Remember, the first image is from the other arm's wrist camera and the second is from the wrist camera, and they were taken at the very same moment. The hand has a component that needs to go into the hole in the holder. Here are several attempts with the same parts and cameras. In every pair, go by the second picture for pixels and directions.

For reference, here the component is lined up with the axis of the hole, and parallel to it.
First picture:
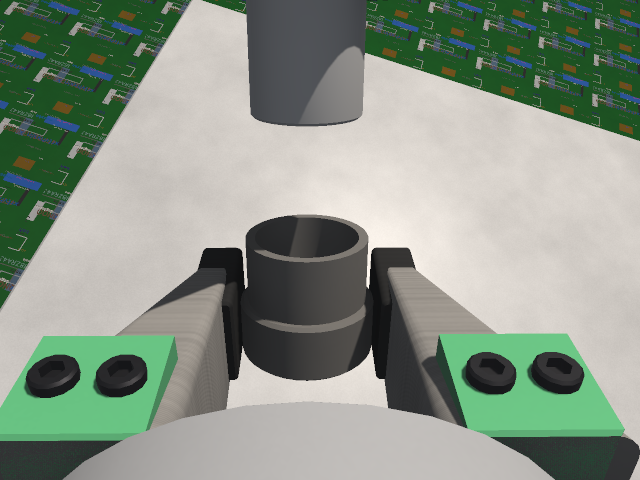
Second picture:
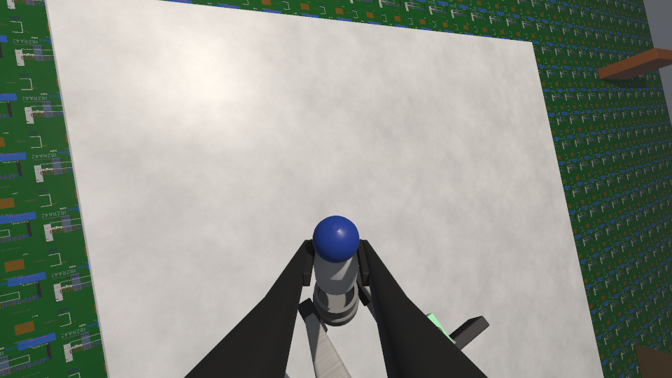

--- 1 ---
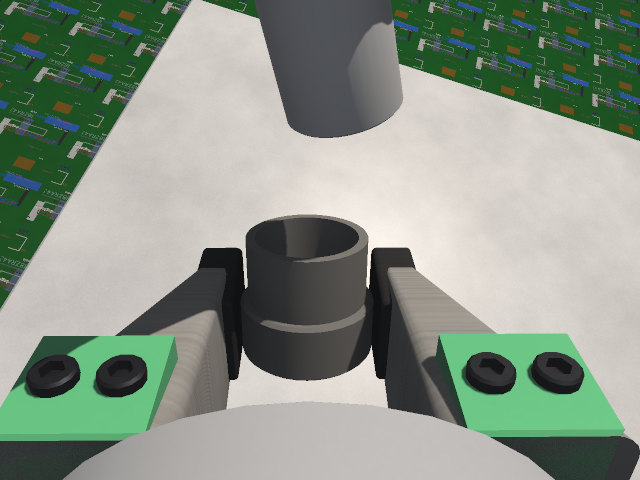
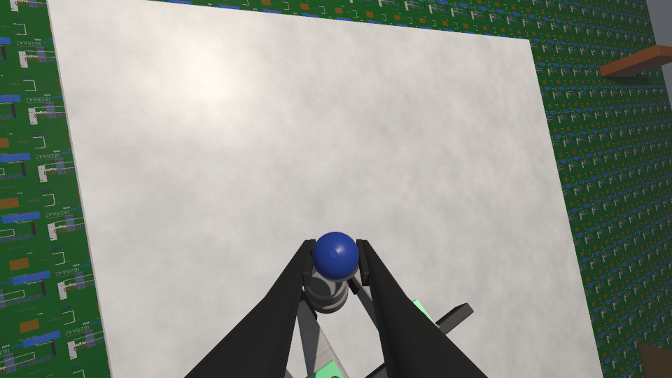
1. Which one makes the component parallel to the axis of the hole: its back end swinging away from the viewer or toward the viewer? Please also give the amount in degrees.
Away, 19 degrees
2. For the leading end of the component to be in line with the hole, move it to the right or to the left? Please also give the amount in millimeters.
Left, 8 mm
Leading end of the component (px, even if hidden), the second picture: [339, 260]
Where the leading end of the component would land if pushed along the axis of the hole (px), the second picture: [339, 278]
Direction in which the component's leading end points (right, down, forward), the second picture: [0.05, 0.28, 0.96]
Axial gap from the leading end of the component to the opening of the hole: 25 mm

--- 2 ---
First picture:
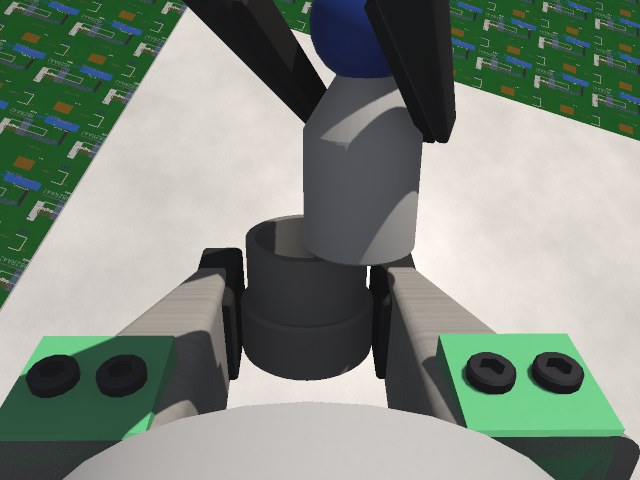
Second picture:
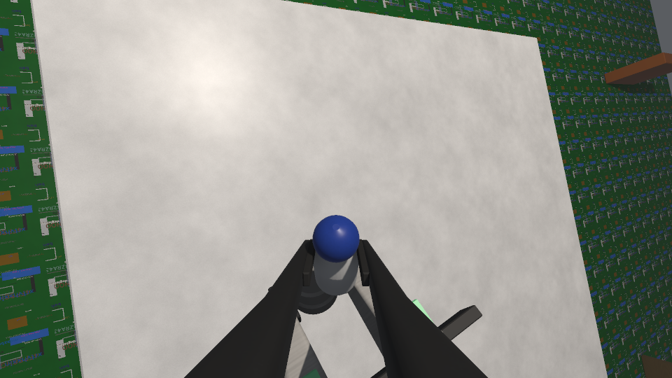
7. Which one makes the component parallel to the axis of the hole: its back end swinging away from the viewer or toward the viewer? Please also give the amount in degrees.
0 degrees
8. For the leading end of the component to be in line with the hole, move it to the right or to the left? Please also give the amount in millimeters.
Left, 12 mm
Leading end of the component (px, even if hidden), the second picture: [336, 274]
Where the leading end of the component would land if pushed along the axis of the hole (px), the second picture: [336, 276]
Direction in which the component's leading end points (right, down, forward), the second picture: [0.00, 0.60, 0.80]
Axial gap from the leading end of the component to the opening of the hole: 2 mm
